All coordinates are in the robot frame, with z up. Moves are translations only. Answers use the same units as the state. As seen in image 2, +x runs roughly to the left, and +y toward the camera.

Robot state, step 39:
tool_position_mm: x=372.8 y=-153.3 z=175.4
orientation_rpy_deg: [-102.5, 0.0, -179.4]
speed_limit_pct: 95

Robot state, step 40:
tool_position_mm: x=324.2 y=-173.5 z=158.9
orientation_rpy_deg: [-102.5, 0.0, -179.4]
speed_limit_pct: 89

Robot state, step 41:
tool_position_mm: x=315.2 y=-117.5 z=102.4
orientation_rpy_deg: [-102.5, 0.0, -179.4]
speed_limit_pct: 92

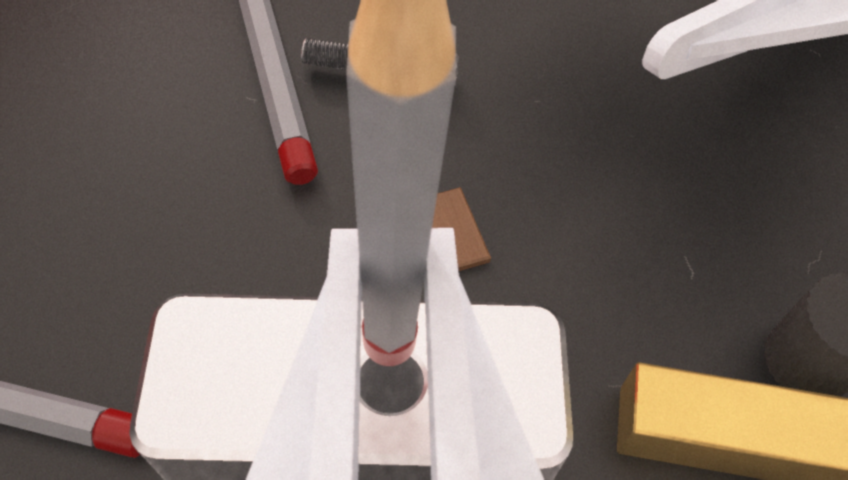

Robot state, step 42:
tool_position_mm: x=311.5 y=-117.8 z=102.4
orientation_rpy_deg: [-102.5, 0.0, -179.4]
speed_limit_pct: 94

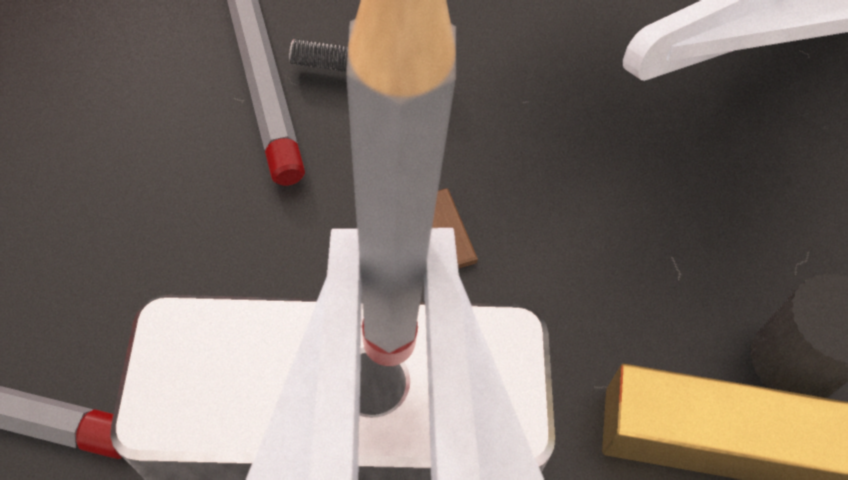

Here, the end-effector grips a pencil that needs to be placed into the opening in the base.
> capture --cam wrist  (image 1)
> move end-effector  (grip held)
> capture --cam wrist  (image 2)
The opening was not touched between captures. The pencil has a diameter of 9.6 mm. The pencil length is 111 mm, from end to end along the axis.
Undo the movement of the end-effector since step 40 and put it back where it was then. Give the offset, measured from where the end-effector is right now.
x=12.7 y=-55.7 z=56.5

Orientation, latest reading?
[-102.5, 0.0, -179.4]
